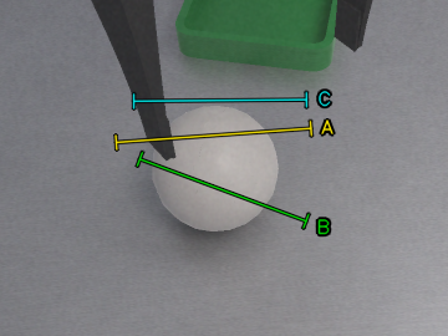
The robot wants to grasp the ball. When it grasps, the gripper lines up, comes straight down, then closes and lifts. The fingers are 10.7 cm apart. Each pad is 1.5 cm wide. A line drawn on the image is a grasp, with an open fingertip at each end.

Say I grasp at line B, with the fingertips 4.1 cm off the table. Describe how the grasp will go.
It's held firmly, and lifts cleanly.
